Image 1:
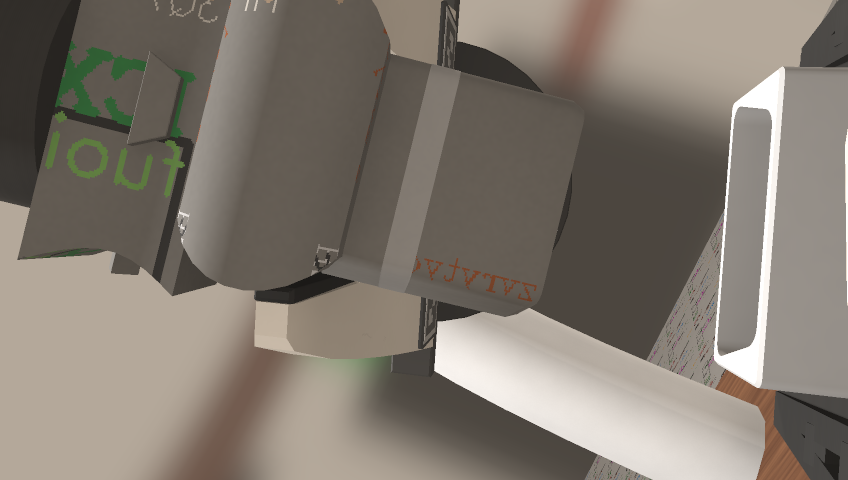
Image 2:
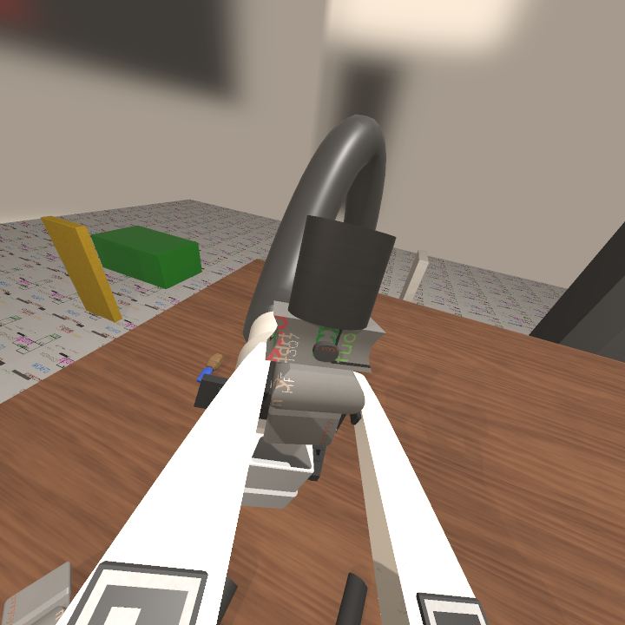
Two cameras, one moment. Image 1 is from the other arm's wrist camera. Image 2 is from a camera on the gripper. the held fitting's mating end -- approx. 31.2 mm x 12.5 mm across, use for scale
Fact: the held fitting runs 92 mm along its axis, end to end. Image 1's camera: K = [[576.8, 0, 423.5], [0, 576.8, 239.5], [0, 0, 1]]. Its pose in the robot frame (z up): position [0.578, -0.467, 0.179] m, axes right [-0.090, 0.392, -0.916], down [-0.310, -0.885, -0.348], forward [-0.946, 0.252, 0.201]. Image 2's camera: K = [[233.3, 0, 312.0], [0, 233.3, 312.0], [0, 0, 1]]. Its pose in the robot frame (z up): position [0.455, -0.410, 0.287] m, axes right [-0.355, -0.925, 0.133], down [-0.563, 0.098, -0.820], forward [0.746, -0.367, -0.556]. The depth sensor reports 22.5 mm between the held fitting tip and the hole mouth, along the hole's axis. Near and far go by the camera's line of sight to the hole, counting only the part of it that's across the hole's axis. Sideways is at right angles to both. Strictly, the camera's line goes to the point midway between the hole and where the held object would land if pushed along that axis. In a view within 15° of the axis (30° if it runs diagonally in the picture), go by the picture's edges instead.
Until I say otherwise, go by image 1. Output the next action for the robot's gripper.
Swing the held fitting's back end 10° toward the bottom of the picture and 13° away from the viewer, pivoting on its tip. Move the held fitting 1.0 mm toward the bottom of the picture and 2.3 mm toward the viewer. Then slide it straight in.
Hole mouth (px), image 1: (743, 229)
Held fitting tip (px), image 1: (550, 208)
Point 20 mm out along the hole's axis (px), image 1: (570, 217)
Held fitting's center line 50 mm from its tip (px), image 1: (170, 113)
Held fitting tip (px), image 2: (297, 433)
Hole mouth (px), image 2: (283, 452)
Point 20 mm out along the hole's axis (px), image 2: (297, 431)
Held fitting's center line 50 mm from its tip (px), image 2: (322, 337)
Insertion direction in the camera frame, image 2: [-0.40, 0.78, 0.49]
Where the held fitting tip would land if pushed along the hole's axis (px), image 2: (280, 456)
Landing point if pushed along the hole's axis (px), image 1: (737, 220)
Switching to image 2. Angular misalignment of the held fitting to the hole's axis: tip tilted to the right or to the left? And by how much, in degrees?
Right, 15°
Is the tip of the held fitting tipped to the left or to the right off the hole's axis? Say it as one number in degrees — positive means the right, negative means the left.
+15
